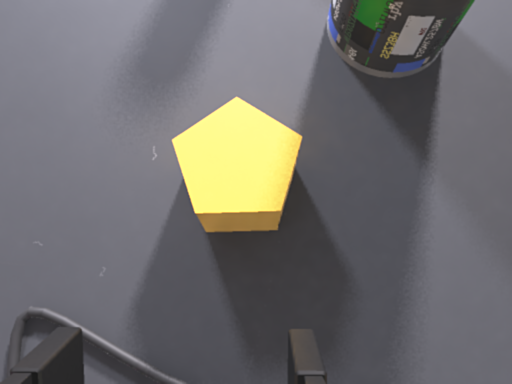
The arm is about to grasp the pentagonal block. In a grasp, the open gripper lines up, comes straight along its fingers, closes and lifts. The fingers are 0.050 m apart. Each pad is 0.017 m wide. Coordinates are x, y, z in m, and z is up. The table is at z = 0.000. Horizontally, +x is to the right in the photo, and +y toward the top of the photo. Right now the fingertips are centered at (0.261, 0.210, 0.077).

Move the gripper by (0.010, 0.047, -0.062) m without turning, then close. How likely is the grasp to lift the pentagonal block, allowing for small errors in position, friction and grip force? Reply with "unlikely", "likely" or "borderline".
borderline
